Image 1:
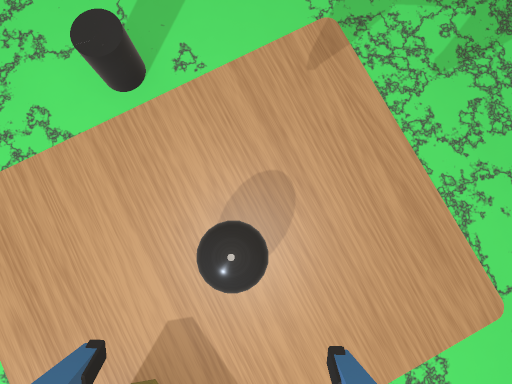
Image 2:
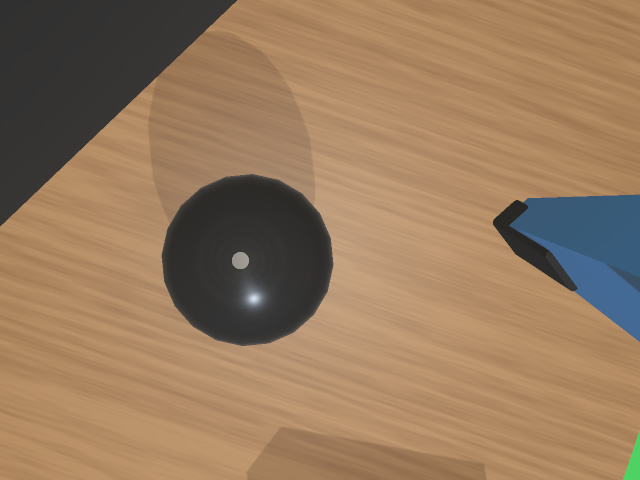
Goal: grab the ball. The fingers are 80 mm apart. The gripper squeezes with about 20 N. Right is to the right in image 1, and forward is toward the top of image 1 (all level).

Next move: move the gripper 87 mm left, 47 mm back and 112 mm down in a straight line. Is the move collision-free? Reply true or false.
true
